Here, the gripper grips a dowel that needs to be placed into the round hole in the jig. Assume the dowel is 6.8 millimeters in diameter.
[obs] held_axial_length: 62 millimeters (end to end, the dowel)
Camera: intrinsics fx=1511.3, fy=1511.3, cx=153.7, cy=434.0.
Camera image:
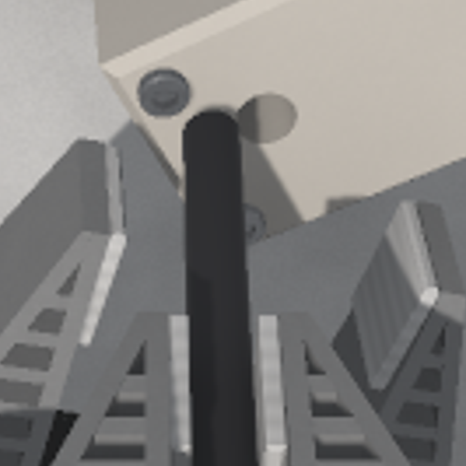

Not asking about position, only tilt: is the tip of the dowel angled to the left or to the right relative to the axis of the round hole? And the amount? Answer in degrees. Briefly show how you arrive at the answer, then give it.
Tip at (211, 133)
30 mm back along its center line: (218, 320)
If it were straight, that would be at (238, 312)
The difference has a component of 22.1 px to the left
At about 9.61 px/mm, that's 22.1 / 9.61 = 2.3 mm
Its rear end leans asin(2.3 / 30) = 4° that way, so its tip points to the right
Answer: Right, 4 degrees

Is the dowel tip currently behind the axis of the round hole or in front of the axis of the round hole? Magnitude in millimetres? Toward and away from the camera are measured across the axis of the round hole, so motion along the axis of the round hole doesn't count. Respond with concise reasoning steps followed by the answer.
Tip at (211, 133), round hole at (266, 119)
Gap along the axis ≈ 3.0 mm
Pushed straight in, it lands at (209, 117)
Its miss has a component of 12.0 px toward the viewer
Scale that way ≈ 6.81 px/mm
Offset = 12.0 / 6.81 = 1.8 mm
Answer: In front, 1.8 mm

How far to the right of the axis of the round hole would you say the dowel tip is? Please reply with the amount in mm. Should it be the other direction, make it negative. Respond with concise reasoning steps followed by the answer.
Tip at (211, 133), round hole at (266, 119)
Gap along the axis ≈ 3.0 mm
Pushed straight in, it lands at (209, 117)
Its miss has a component of 56.3 px to the left
Scale that way ≈ 8.48 px/mm
Offset = 56.3 / 8.48 = 6.6 mm
Answer: -6.6
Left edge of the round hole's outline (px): (235, 124)
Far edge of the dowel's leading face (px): (215, 155)
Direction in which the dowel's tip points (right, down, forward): [0.00, -0.78, 0.63]
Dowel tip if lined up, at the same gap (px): (269, 134)
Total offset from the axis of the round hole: 6.9 mm
